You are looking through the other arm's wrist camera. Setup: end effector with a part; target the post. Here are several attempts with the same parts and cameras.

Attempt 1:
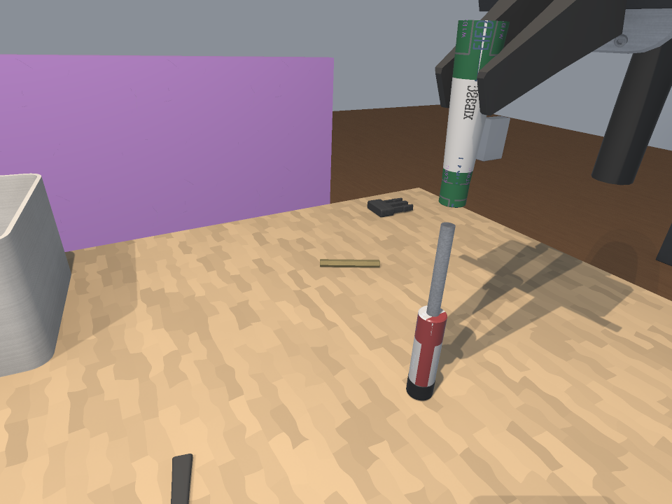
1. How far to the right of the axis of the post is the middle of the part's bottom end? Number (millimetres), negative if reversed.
0.0
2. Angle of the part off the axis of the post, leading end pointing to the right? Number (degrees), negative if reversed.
0
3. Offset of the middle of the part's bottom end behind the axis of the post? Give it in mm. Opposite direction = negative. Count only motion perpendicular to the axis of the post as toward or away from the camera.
0.0
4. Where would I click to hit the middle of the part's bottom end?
x=452, y=203
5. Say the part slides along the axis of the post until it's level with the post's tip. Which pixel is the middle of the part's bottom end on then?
x=448, y=225

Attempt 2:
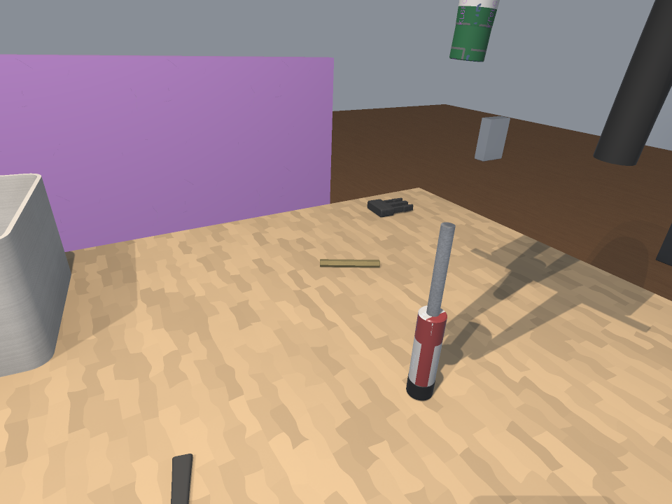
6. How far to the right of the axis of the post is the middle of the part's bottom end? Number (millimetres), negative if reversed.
-3.5
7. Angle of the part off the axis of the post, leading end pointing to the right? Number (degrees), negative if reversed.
-3
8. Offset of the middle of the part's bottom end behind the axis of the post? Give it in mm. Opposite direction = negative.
-15.7
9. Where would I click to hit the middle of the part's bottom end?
x=466, y=60
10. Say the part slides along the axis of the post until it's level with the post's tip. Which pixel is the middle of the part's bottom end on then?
x=437, y=238

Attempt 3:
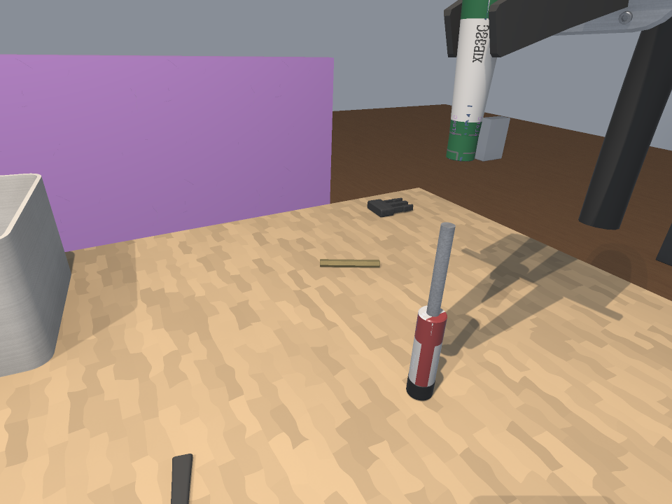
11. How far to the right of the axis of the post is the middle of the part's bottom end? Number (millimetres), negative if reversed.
0.1
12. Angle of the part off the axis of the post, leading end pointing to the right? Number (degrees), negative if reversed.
1
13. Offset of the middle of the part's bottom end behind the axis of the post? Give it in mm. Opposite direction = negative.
1.5
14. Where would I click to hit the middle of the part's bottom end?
x=460, y=158
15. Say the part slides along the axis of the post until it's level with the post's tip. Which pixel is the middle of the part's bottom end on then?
x=448, y=223

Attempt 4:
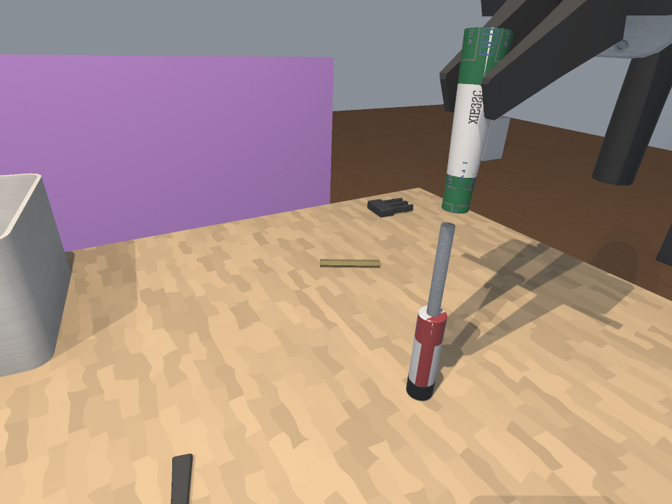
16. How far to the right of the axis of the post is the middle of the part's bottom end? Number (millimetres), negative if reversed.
1.6
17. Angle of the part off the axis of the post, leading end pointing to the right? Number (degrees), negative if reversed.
-1
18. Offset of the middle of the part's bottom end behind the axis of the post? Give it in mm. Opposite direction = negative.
-1.1
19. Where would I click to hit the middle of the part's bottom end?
x=454, y=209
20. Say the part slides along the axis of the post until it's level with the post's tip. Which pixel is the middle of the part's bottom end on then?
x=451, y=226

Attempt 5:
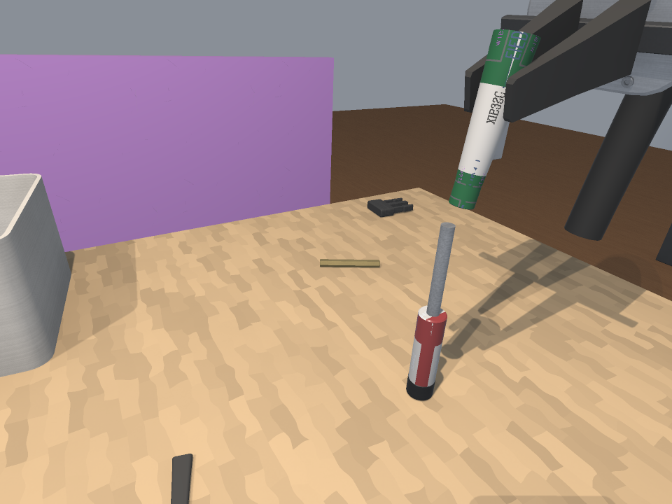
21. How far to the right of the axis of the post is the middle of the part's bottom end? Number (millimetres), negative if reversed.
3.9
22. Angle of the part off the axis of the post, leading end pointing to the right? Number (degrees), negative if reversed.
-7
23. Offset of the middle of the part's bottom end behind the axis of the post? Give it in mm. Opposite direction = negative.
6.0
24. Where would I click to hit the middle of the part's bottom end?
x=461, y=205
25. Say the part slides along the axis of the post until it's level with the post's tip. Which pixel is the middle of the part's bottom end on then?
x=458, y=221
